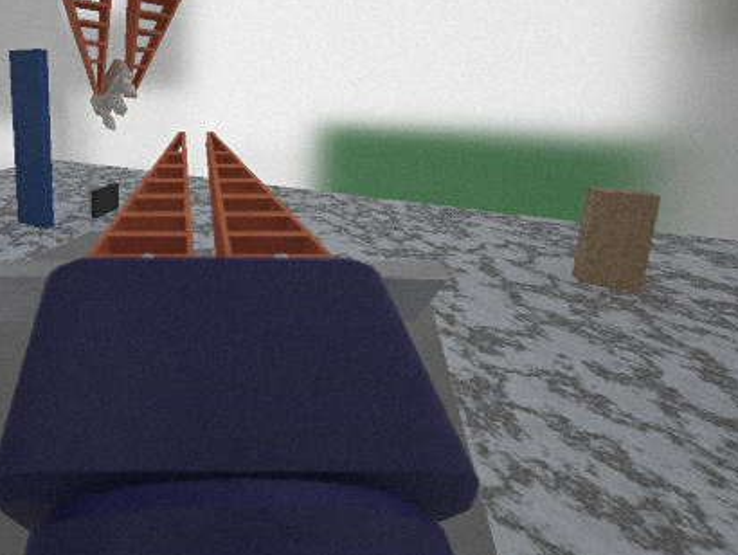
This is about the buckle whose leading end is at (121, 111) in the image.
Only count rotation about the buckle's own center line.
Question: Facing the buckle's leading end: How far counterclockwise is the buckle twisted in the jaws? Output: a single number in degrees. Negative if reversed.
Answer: -20
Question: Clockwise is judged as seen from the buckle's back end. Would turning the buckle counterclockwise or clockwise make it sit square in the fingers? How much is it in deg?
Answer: 20° clockwise
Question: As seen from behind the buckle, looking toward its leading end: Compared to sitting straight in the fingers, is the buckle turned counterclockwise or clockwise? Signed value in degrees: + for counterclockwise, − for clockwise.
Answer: 20
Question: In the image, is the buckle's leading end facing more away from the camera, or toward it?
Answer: toward
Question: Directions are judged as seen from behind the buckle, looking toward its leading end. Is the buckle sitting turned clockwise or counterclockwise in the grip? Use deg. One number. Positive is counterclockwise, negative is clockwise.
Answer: 20
